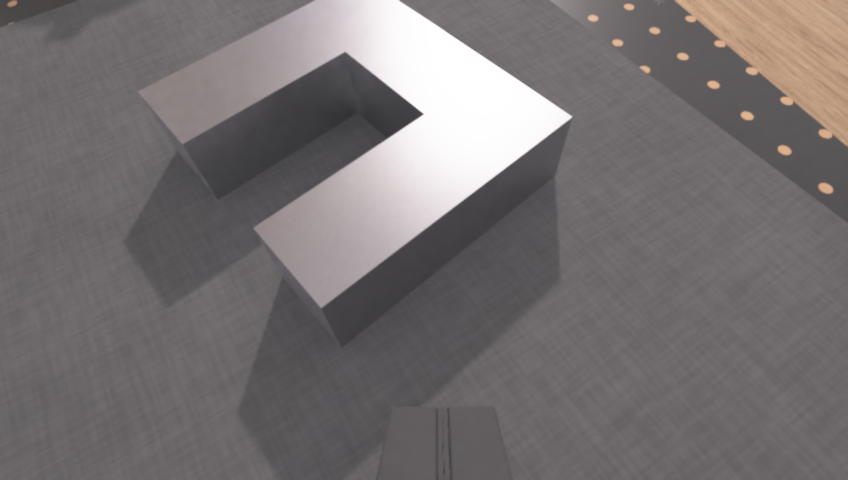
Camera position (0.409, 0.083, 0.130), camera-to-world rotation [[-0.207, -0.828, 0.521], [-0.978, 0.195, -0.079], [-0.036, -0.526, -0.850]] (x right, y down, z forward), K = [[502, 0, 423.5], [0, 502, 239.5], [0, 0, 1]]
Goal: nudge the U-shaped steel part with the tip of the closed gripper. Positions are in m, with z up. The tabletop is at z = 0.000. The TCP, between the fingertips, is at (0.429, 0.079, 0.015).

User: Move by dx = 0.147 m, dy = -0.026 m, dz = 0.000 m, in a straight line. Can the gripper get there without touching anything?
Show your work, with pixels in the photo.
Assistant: Path of the gripper's tip: (443, 438) to (422, 14)
Height above the table: 0.015 m to 0.015 m
After 0.034 m, a finger hits the U-shaped steel part at (391, 265).
Answer: No

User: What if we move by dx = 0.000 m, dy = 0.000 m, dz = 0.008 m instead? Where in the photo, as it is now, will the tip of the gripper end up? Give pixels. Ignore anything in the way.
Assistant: (441, 431)

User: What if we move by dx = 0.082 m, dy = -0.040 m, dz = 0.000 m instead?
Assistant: (507, 132)

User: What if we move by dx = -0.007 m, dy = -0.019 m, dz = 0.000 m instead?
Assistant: (540, 450)
